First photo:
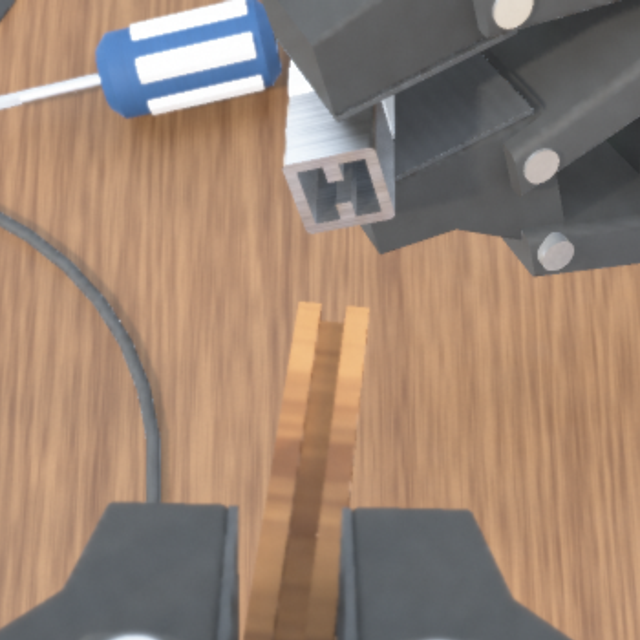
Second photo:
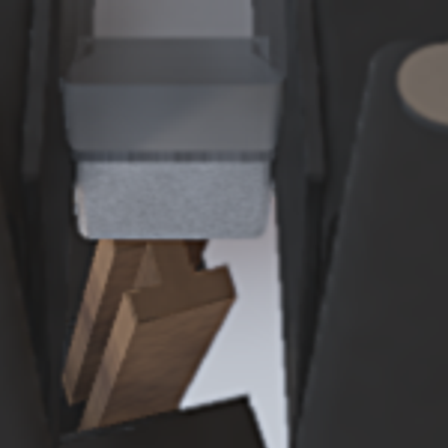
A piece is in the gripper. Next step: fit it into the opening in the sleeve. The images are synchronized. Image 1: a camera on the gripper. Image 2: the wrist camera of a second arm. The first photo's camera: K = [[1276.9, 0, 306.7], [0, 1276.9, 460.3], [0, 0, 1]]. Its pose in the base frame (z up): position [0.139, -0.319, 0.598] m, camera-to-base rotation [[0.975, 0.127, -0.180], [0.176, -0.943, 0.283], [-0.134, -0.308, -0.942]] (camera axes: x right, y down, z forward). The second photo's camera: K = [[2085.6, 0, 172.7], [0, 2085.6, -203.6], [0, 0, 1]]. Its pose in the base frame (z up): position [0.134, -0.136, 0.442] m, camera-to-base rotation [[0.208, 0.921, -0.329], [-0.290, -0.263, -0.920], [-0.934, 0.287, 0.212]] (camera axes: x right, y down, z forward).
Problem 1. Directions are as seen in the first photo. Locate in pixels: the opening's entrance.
(339, 192)
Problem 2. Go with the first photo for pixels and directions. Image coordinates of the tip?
(332, 329)
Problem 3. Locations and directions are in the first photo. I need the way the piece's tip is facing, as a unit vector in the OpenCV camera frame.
[0.10, -0.74, 0.67]
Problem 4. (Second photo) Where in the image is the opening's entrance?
(173, 148)
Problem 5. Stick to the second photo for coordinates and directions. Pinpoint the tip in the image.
(171, 258)
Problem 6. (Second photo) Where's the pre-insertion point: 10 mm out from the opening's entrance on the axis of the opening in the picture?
(173, 206)
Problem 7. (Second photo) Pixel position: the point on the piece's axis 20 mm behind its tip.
(143, 330)
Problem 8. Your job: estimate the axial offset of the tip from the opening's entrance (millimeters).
21.0
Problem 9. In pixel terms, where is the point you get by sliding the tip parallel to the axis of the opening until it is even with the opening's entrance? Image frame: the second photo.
(170, 144)
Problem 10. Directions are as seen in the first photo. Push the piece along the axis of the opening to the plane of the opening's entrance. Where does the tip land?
(337, 191)
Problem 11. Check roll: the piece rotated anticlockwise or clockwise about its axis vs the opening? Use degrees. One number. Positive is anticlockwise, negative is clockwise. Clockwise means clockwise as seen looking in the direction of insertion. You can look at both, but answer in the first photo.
-17.5
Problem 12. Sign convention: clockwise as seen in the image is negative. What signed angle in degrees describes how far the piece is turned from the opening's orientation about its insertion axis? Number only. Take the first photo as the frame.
-17.5
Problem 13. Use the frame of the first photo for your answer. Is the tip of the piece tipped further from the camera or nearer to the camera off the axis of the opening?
Further
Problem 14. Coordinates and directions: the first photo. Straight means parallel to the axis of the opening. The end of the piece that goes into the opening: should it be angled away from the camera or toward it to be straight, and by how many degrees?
Toward the camera, 5.1°
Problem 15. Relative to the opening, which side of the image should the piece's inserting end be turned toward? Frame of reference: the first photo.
Left
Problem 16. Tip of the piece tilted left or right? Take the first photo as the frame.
Right
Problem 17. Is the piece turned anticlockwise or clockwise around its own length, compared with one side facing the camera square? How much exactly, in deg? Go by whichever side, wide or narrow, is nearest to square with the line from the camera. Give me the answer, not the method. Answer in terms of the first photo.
3.2 degrees anticlockwise
